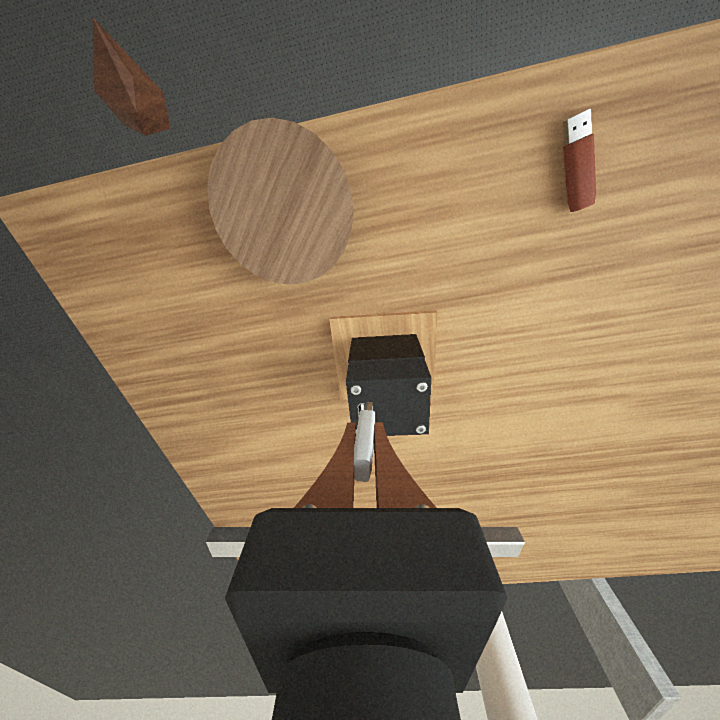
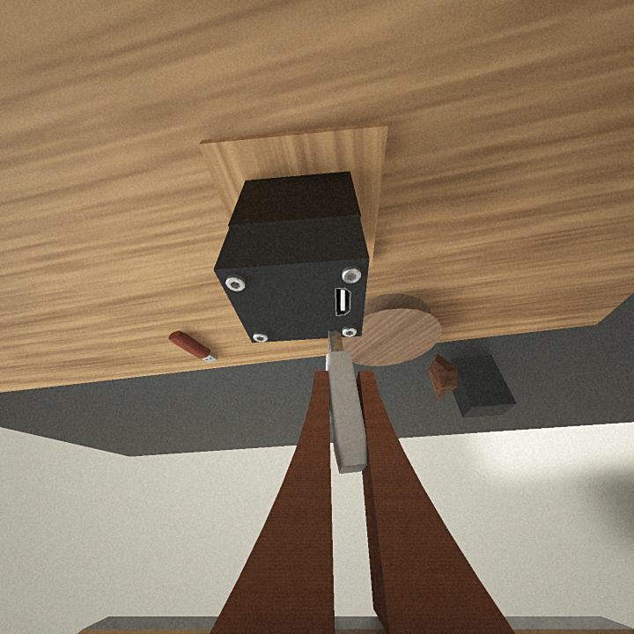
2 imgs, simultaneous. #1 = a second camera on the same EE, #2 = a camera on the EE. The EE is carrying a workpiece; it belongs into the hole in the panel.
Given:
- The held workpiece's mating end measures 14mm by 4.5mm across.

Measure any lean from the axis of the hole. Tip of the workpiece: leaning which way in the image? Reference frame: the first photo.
Right
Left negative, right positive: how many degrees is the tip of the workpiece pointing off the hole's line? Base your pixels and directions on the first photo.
3°
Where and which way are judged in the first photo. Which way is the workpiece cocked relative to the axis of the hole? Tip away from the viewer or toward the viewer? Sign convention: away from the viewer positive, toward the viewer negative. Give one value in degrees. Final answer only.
-1
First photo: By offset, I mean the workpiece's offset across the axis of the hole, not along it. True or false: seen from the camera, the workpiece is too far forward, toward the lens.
True
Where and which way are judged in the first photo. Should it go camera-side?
No.
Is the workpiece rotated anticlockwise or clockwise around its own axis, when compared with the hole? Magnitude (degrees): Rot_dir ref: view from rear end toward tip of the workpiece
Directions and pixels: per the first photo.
4° clockwise
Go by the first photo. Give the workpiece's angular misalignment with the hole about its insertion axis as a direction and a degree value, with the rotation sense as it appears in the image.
clockwise 4 deg
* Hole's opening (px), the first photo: (362, 412)
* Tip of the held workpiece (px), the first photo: (368, 411)
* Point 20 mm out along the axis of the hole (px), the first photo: (361, 435)
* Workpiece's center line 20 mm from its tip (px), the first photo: (365, 436)
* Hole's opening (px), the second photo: (342, 302)
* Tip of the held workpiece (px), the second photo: (334, 341)
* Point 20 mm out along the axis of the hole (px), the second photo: (348, 348)
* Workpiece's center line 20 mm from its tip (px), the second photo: (341, 393)
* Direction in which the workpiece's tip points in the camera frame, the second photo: [-0.08, -0.77, 0.63]
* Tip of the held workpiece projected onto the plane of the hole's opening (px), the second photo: (332, 318)
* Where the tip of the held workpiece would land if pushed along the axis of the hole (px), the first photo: (368, 400)
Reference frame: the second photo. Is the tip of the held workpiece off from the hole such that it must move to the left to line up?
No
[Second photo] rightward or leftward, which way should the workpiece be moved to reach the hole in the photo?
rightward
